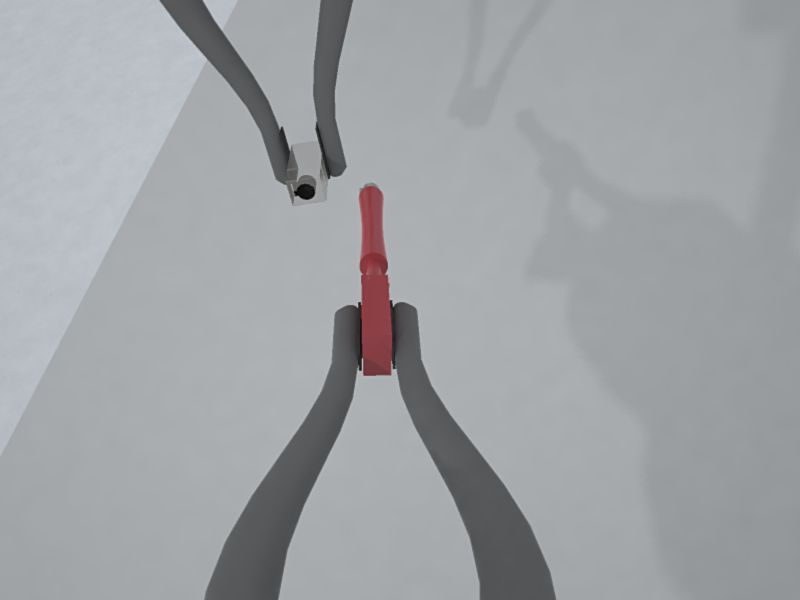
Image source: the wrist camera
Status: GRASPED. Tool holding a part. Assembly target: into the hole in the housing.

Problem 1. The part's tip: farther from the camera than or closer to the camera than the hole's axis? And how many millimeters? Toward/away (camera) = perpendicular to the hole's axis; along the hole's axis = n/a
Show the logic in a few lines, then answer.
Tip at [370, 189], hole at [305, 191]
Gap along the axis ≈ 3.0 mm
Pushed straight in, it lands at [370, 184]
Its miss has a component of 12.5 px closer to the camera
Scale that way ≈ 2.97 px/mm
Offset = 12.5 / 2.97 = 4.2 mm
So: 4.2 mm closer
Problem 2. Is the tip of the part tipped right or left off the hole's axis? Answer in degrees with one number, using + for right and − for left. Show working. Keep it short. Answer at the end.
Tip at [370, 189]
50 mm back along its center line: [375, 301]
If it were straight, that would be at [372, 303]
The difference has a component of 2.6 px right
At about 4.32 px/mm, that's 2.6 / 4.32 = 0.6 mm
Its tail end leans asin(0.6 / 50) = 1° that way, so its tip points left
So: -1
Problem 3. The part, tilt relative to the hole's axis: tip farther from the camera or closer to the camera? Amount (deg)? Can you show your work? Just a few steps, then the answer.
If it were straight, the part would be seen about 31° from end-on
It's seen about 31° from end-on
Its tail end leans 31 - 31 = 0°
So: 0 degrees
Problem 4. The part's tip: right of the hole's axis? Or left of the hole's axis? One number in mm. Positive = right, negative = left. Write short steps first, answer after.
Tip at [370, 189], hole at [305, 191]
Gap along the axis ≈ 3.0 mm
Pushed straight in, it lands at [370, 184]
Its miss has a component of 64.2 px right
Scale that way ≈ 3.44 px/mm
Offset = 64.2 / 3.44 = 18.7 mm
So: 18.7
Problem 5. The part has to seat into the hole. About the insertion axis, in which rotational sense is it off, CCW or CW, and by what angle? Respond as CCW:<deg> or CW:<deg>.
CW:10
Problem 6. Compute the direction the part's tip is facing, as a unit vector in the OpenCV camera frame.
[-0.06, -0.65, 0.76]
